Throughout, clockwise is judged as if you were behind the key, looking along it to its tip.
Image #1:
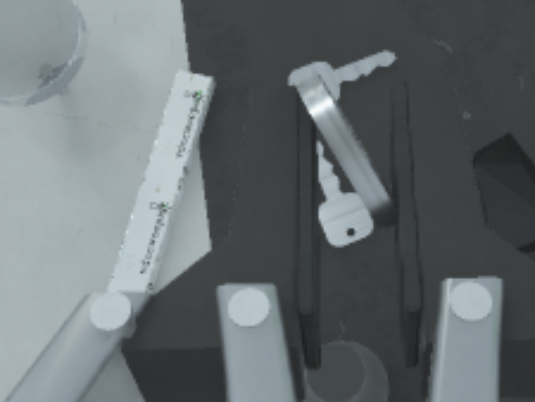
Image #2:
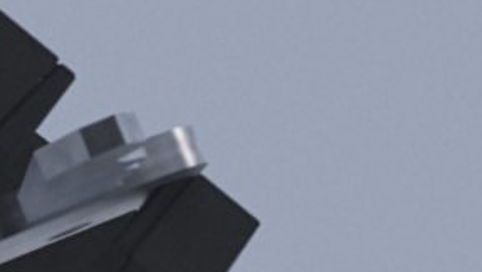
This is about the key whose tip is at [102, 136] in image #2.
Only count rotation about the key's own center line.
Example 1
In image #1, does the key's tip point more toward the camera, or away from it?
away

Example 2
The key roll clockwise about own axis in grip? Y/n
no
